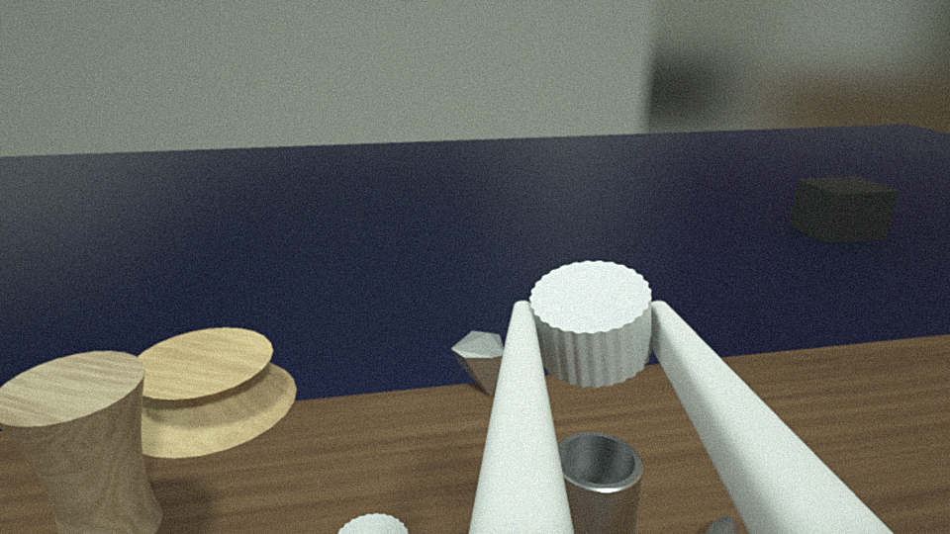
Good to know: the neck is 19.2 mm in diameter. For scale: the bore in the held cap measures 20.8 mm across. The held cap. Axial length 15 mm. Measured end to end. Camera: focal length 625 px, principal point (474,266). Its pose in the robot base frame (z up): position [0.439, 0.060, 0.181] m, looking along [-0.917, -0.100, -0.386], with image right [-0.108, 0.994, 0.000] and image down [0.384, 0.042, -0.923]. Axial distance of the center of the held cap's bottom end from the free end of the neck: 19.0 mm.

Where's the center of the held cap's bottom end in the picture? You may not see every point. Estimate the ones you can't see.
(593,346)

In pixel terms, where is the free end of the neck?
(597,458)

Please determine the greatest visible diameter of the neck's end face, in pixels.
91 px

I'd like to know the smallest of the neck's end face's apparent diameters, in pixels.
58 px

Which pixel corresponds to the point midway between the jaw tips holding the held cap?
(588,318)

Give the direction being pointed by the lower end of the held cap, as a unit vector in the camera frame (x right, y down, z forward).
[0.16, 0.82, 0.55]

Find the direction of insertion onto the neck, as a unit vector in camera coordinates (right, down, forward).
[0.00, 0.92, 0.39]

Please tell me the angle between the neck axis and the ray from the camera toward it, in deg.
51°

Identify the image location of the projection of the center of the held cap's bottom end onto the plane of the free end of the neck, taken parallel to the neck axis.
(587,416)

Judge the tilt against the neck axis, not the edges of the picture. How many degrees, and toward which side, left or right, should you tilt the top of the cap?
7 degrees, right

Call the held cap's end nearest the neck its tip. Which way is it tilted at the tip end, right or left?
right

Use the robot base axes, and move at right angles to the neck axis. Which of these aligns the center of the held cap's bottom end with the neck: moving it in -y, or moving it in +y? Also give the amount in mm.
+y, 1.3 mm

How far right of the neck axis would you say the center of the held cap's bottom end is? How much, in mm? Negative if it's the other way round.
-3.1

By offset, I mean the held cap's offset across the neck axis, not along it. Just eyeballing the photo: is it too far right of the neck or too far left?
It's too far left.

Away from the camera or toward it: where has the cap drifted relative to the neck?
Away from it

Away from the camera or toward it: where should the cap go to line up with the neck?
Toward it

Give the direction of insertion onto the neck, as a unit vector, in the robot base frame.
[0.00, 0.00, -1.00]

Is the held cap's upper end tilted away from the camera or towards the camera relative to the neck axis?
Towards

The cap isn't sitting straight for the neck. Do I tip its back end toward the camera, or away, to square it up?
Away

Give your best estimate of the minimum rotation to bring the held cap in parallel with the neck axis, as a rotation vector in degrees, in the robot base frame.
[-8, -12, 0]

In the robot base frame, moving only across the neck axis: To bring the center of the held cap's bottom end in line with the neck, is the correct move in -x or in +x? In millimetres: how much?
+x, 15.0 mm
